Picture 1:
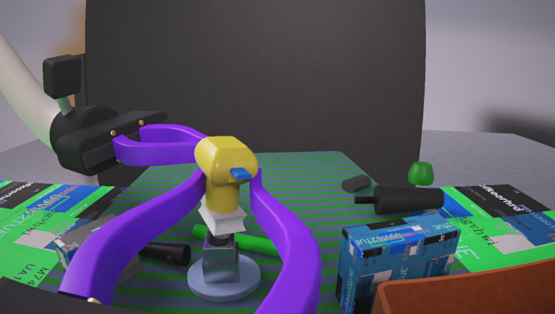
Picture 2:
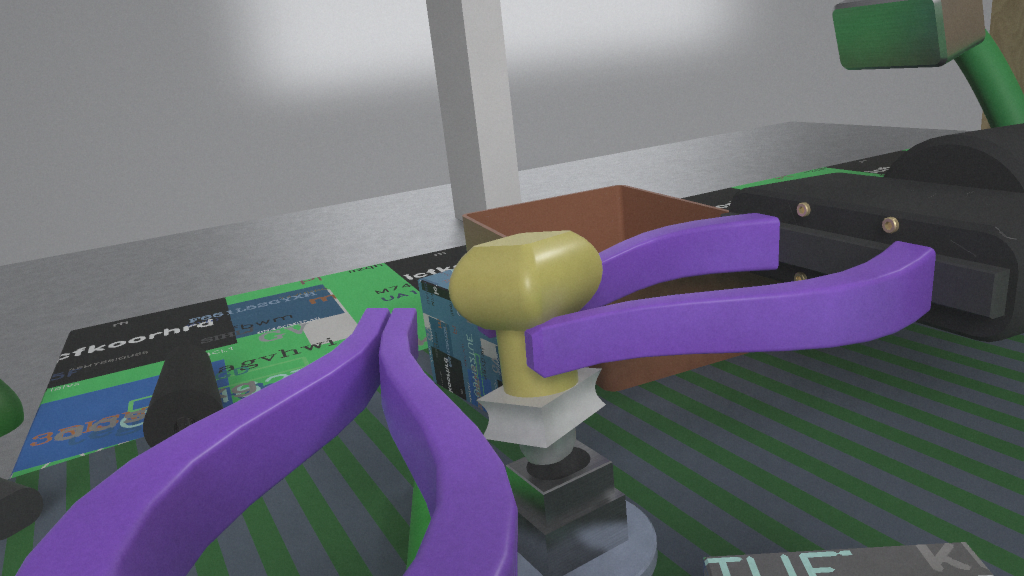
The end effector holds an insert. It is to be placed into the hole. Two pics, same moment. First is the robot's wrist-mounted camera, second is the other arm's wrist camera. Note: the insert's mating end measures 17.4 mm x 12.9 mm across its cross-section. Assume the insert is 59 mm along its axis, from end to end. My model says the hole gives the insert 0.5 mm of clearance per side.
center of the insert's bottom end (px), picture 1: [220, 232]
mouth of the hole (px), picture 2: [558, 462]
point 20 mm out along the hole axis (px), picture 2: [551, 397]
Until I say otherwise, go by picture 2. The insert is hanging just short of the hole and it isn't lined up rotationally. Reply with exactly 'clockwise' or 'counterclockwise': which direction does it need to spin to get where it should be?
clockwise
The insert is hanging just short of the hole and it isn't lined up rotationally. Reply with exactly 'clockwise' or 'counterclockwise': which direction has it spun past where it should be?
counterclockwise
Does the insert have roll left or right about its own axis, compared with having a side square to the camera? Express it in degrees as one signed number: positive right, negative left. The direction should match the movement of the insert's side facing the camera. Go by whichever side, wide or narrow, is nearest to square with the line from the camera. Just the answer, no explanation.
-35.1
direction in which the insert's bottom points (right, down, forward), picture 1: [-0.13, 0.94, 0.31]
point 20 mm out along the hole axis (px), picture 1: [216, 210]
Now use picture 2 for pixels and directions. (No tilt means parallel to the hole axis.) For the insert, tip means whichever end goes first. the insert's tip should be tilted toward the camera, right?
no
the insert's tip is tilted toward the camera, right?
yes
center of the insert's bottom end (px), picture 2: [549, 453]
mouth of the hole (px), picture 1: [219, 238]
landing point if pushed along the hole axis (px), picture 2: [551, 464]
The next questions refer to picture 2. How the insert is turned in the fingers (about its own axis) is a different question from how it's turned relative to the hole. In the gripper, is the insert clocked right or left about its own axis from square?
right
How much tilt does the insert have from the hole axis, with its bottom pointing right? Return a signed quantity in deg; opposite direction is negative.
+1.1
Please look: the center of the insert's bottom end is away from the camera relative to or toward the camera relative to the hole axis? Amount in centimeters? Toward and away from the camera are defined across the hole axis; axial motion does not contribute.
0.05 cm toward
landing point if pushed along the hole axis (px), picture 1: [220, 237]
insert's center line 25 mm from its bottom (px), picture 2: [538, 366]
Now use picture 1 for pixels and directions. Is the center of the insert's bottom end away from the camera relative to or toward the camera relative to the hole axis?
away
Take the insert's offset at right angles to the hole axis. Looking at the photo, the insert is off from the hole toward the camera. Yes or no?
No
